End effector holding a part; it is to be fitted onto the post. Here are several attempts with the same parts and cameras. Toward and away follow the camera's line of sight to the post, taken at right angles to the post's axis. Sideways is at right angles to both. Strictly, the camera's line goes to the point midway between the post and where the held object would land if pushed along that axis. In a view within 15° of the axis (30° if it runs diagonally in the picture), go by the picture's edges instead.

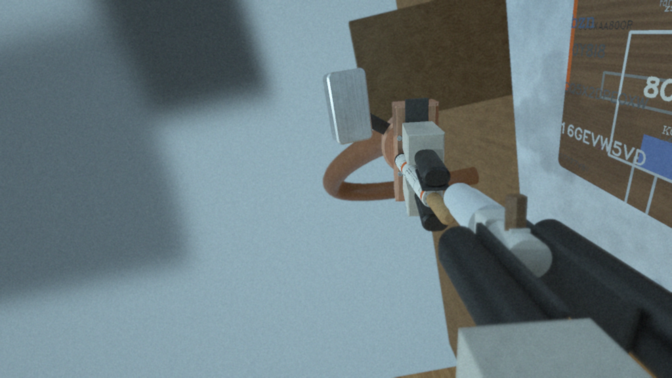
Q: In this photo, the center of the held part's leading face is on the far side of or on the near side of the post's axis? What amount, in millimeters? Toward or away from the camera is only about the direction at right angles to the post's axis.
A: near side, 8.3 mm
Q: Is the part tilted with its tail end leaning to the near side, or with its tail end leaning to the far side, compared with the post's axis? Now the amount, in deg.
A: near side, 10 degrees
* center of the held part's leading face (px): [458, 197]
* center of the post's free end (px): [449, 218]
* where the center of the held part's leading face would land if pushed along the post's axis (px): [455, 194]
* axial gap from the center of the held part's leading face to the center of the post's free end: 4.2 mm

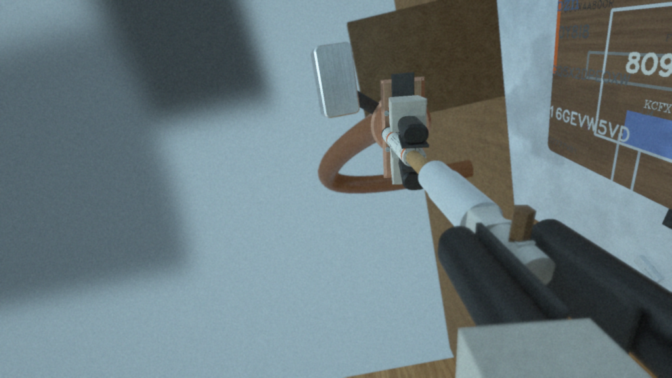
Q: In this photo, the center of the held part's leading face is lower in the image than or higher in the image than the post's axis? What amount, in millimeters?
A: higher, 1.8 mm
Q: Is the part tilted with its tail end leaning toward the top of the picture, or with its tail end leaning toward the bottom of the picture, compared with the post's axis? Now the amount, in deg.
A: down, 7 degrees
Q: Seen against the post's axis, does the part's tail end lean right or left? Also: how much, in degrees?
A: right, 7 degrees
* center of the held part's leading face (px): [432, 174]
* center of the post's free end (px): [425, 169]
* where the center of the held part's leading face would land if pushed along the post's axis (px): [423, 165]
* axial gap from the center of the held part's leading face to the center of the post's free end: 17.6 mm

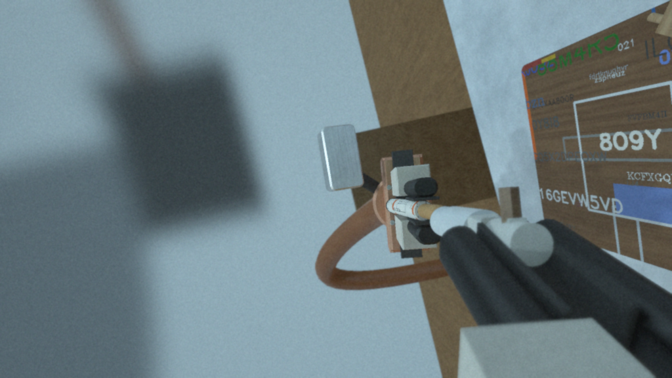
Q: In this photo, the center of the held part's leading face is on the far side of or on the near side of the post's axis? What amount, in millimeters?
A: near side, 1.4 mm
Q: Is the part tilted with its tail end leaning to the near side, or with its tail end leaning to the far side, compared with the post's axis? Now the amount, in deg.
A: near side, 2 degrees
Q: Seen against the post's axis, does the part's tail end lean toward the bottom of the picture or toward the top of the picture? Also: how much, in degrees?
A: down, 1 degree
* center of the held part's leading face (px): [444, 221]
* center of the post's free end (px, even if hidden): [441, 213]
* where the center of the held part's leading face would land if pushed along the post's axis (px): [437, 219]
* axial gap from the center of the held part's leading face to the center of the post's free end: 10.7 mm

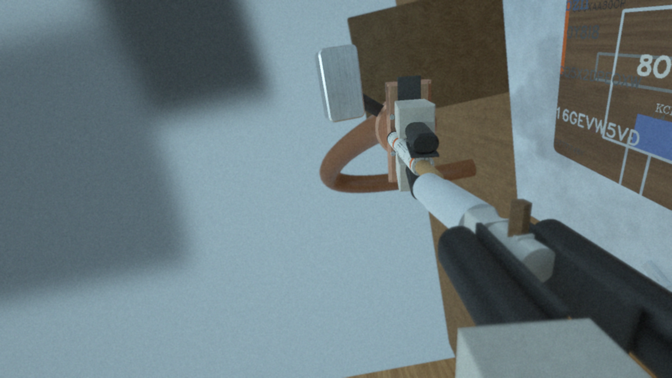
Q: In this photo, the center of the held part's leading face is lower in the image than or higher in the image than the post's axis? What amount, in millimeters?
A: higher, 0.1 mm
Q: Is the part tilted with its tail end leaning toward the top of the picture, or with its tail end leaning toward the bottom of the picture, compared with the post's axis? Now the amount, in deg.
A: up, 1 degree
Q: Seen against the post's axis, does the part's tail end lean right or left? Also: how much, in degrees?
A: right, 9 degrees
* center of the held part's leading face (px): [427, 187]
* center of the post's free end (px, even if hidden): [436, 181]
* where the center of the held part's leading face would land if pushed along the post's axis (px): [421, 181]
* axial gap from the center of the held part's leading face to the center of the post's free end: 9.9 mm

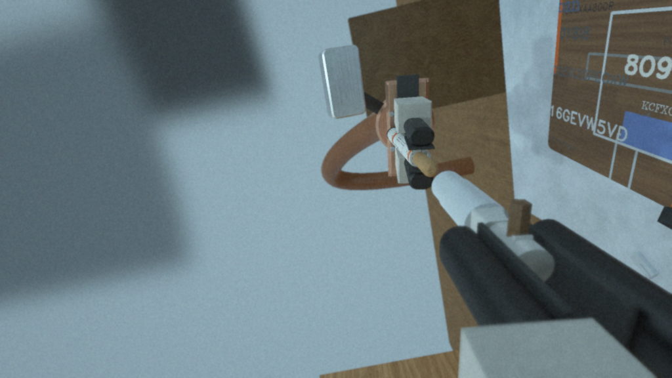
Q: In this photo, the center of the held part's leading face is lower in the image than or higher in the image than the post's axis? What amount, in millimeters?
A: lower, 0.2 mm
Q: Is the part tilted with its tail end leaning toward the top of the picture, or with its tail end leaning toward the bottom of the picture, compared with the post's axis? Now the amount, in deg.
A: 0 degrees
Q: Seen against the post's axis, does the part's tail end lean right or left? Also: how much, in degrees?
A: 0 degrees
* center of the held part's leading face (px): [446, 185]
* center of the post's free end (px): [431, 170]
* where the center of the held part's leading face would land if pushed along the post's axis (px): [431, 170]
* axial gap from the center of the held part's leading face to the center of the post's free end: 25.4 mm

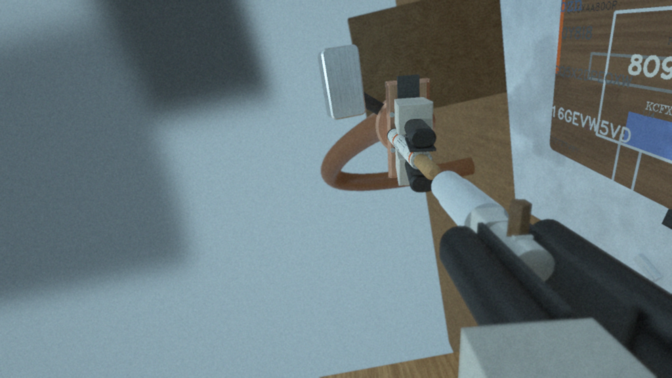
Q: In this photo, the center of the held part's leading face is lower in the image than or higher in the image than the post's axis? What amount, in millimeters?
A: 0.0 mm
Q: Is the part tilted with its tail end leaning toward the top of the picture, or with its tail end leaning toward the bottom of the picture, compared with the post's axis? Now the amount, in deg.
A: 0 degrees
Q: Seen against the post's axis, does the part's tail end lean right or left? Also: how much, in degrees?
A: 0 degrees
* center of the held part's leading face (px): [446, 185]
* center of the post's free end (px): [433, 173]
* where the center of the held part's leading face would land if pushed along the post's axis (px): [433, 173]
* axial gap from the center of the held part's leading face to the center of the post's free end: 20.7 mm

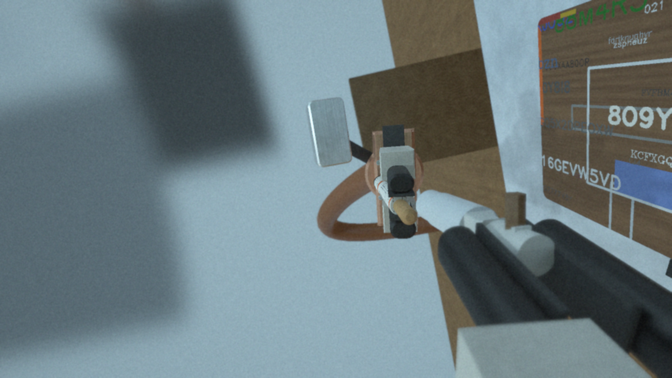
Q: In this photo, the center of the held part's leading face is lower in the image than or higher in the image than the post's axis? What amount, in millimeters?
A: higher, 9.7 mm
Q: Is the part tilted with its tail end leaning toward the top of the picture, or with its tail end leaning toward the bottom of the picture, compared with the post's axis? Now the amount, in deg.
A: up, 1 degree
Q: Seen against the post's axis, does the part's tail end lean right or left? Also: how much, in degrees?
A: right, 8 degrees
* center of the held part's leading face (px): [430, 204]
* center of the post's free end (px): [410, 217]
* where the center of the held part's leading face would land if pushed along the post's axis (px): [423, 199]
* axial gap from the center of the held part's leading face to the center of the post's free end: 11.5 mm

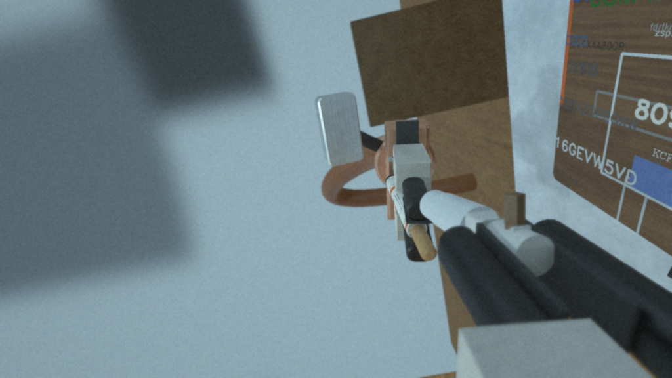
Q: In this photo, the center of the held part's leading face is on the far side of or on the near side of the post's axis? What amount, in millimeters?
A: near side, 26.0 mm
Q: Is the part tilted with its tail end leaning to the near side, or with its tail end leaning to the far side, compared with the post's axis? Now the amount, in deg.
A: near side, 7 degrees
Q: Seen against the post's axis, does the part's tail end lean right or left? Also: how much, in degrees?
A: right, 11 degrees
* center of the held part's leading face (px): [434, 204]
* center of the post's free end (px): [430, 255]
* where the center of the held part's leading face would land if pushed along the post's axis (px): [433, 203]
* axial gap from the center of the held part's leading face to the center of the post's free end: 1.7 mm
